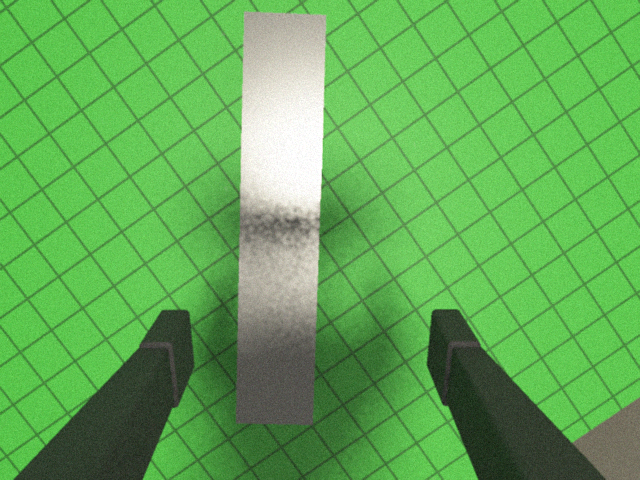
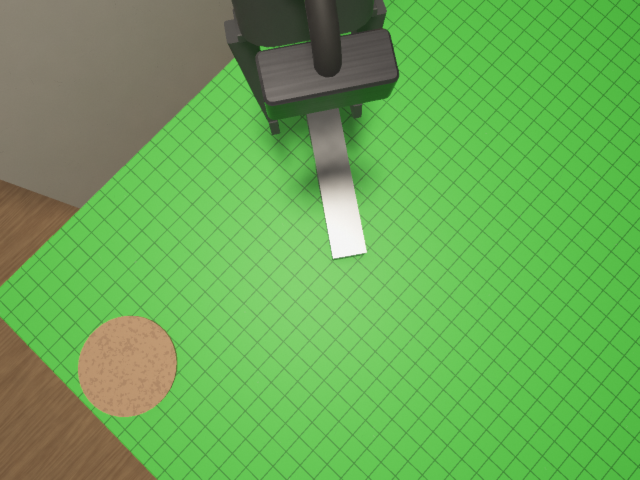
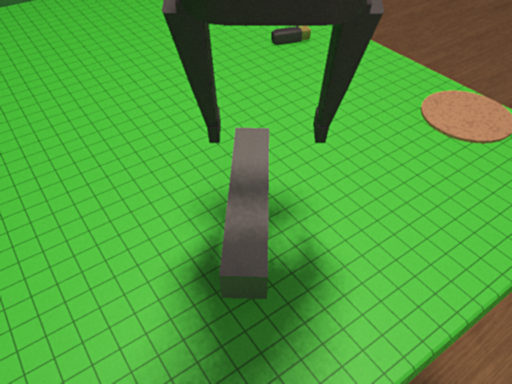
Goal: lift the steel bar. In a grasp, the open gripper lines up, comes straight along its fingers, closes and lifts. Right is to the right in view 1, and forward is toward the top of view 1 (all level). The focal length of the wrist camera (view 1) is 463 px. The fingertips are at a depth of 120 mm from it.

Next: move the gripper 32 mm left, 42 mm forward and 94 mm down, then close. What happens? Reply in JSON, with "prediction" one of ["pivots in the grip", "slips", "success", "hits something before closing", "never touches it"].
{"prediction": "hits something before closing"}
